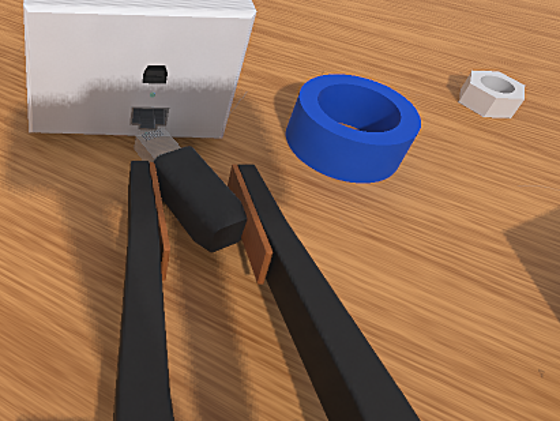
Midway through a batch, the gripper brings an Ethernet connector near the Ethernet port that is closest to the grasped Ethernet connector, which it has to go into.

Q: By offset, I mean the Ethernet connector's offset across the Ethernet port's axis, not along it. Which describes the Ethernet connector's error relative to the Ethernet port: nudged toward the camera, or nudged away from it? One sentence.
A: It's nudged away from the camera.
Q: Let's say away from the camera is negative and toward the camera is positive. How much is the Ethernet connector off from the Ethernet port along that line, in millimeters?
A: -4 mm
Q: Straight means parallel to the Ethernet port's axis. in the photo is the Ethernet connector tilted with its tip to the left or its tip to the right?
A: left
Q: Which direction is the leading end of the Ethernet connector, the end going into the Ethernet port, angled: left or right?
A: left
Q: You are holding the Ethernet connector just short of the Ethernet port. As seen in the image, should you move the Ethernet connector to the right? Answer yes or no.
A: Yes
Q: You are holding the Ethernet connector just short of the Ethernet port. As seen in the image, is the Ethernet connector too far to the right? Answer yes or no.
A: No
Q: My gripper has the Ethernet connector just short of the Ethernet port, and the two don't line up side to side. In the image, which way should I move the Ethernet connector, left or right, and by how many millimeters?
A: Right, 1 mm
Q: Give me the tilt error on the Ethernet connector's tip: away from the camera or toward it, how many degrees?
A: Toward the camera, 6.2°
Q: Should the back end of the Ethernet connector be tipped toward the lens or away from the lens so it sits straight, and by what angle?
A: Toward the lens, 6.2°
